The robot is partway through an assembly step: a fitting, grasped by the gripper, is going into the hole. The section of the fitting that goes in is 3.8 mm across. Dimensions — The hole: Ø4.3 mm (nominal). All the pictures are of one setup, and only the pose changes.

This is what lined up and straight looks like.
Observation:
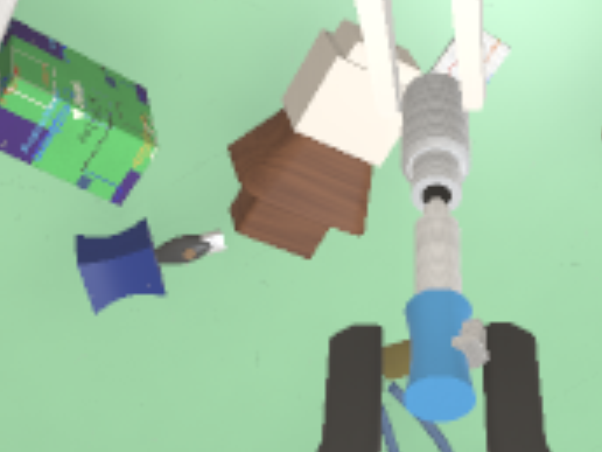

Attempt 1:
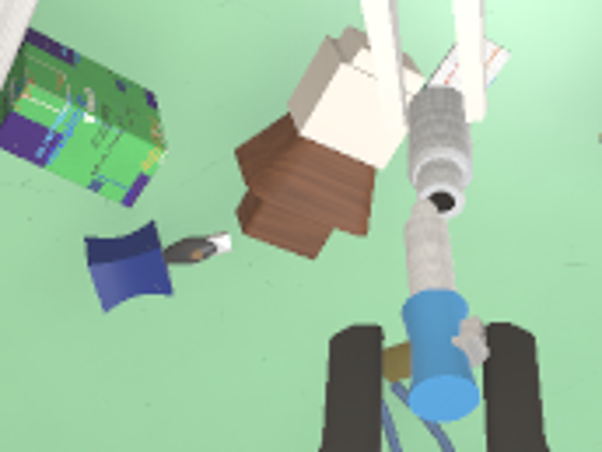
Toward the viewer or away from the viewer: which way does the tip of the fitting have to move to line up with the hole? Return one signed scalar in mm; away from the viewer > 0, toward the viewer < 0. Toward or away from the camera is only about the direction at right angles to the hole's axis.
7.7

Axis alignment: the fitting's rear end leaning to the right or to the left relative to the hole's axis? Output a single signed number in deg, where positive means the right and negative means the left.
4

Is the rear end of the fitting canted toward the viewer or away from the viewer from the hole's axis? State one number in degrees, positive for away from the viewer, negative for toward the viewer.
0

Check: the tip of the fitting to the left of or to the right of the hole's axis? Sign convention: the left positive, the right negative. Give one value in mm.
2.6

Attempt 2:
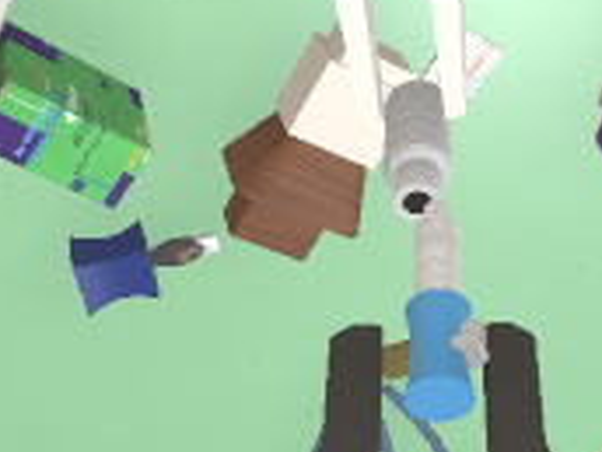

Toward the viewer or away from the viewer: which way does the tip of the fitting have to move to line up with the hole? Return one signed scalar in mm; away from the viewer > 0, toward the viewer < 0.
1.6

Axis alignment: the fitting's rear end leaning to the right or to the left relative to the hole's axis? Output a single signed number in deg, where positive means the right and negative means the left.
0

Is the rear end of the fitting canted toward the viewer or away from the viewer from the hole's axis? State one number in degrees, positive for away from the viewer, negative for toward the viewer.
0

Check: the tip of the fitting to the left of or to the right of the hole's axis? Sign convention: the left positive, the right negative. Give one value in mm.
-2.7

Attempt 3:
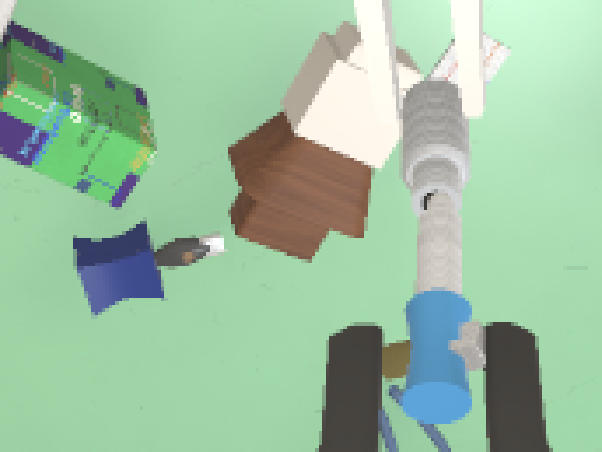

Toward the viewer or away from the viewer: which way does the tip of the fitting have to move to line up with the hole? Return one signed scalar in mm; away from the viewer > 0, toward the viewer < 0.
1.3

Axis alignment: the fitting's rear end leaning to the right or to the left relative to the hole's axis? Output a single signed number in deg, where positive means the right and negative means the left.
-2

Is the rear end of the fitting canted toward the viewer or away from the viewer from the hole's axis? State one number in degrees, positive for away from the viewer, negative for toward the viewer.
3

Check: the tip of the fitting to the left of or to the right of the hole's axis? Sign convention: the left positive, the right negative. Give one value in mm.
-0.6

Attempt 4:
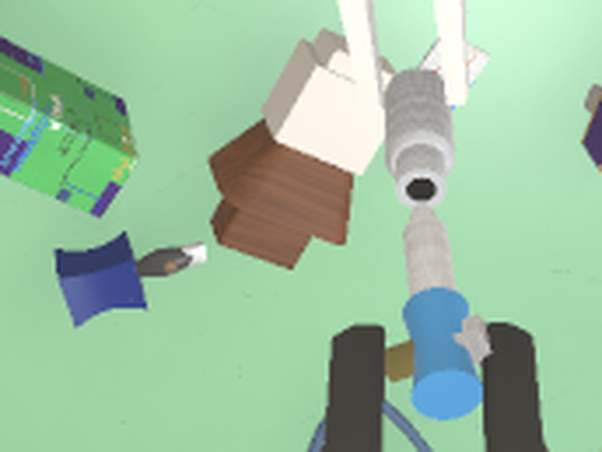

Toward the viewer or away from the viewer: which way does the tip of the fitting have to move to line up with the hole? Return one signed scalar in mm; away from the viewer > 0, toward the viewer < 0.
-2.4

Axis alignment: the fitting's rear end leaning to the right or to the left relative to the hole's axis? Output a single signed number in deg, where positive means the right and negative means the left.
4

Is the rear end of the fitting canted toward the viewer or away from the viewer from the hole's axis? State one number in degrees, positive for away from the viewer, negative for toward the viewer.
-2

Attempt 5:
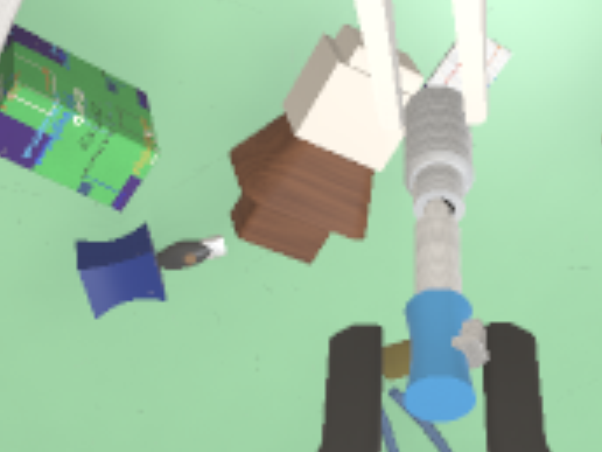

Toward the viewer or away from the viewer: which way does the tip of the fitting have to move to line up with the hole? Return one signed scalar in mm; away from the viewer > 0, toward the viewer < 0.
1.2

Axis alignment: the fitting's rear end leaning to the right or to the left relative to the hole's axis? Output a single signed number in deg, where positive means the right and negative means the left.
0

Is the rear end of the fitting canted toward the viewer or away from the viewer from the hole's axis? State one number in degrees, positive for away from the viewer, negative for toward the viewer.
0

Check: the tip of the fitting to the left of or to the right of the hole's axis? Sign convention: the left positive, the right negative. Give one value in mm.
0.4

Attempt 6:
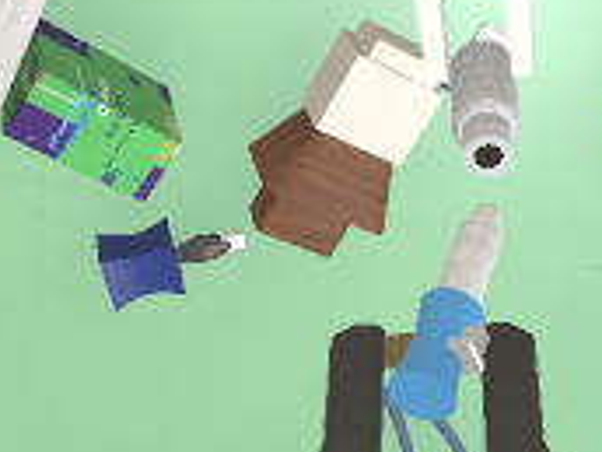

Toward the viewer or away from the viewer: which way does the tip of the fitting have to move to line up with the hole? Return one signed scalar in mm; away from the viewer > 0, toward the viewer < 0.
-2.3

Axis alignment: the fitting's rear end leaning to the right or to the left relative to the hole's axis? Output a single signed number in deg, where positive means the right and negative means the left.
-16

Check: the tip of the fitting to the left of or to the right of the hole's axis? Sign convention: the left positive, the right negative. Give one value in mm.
0.3

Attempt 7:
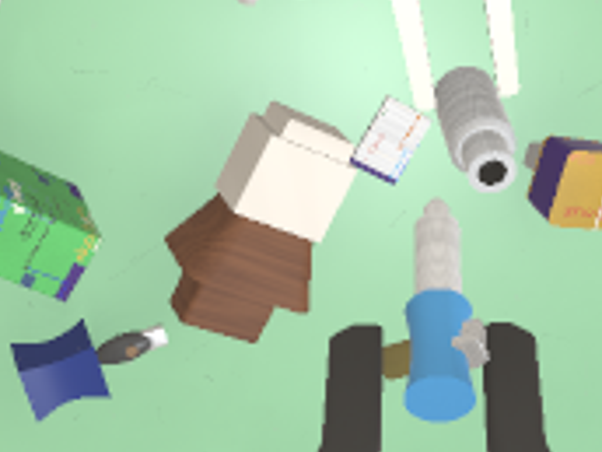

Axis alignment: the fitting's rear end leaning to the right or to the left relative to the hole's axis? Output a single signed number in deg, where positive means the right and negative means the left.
-10

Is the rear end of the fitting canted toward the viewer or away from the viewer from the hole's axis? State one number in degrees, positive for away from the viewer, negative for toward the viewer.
3

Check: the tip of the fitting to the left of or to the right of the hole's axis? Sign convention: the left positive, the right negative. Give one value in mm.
8.9
